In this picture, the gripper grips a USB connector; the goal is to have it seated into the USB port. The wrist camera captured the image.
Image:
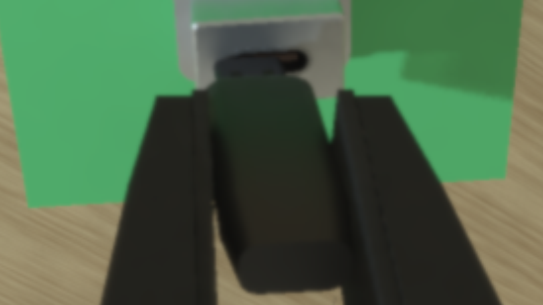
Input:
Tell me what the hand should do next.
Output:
Swing the USB connector's tail end 2.9 degrees left, pivoting on its tip. Turn it 3.8 degrees counterclockwise, as seen from its tail end. Move the USB connector 0.0026 m right. Then push it straight in.
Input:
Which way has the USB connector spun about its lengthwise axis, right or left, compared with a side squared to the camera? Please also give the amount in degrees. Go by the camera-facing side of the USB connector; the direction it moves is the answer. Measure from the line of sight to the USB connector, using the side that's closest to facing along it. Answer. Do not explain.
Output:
12.7 degrees right
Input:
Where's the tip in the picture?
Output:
(248, 65)
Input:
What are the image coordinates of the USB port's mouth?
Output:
(269, 62)
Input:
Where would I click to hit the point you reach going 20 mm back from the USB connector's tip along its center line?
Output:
(275, 183)
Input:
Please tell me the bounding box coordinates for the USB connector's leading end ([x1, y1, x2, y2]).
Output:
[213, 55, 282, 75]
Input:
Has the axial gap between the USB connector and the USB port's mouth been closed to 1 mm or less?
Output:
Yes
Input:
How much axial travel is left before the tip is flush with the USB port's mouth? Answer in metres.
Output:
0.0004 m
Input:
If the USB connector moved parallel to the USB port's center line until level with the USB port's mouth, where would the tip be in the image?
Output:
(247, 63)
